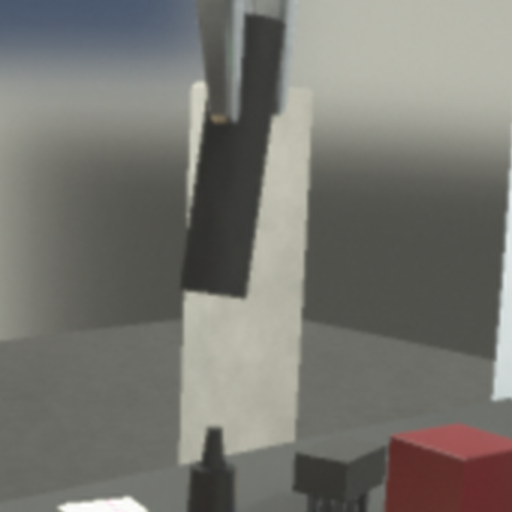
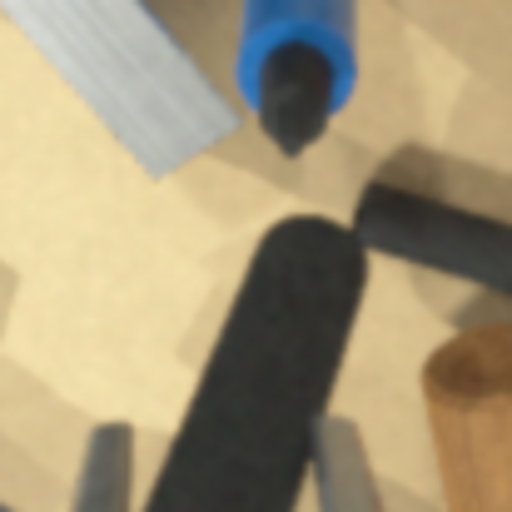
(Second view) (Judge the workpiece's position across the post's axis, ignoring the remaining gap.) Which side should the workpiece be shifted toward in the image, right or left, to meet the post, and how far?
Left, 3.1 mm
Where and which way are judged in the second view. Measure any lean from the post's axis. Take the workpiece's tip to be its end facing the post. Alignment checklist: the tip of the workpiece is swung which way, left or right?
right
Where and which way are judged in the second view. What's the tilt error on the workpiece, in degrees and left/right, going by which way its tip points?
10° right
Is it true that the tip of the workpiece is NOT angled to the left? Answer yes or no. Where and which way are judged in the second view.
yes
